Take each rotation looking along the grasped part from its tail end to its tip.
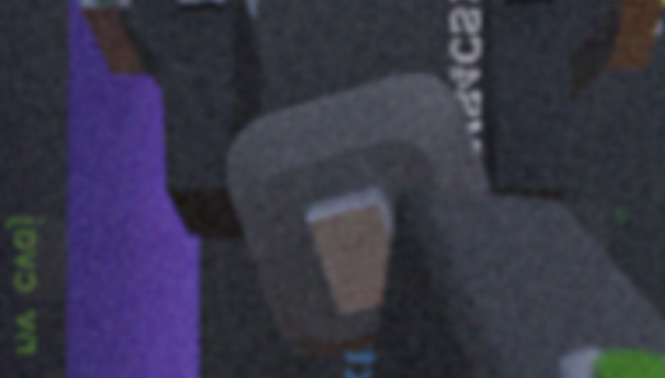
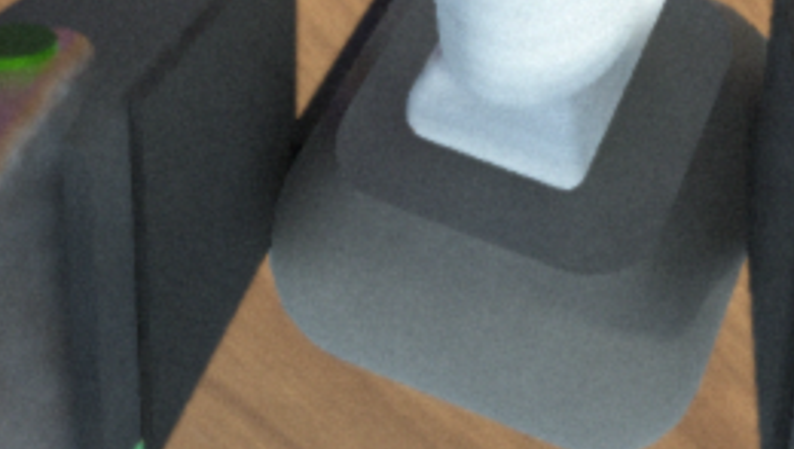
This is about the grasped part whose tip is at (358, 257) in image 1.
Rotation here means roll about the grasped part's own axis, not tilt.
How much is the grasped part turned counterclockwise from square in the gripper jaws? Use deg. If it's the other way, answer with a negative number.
-16.9

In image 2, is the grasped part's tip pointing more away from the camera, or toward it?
Away
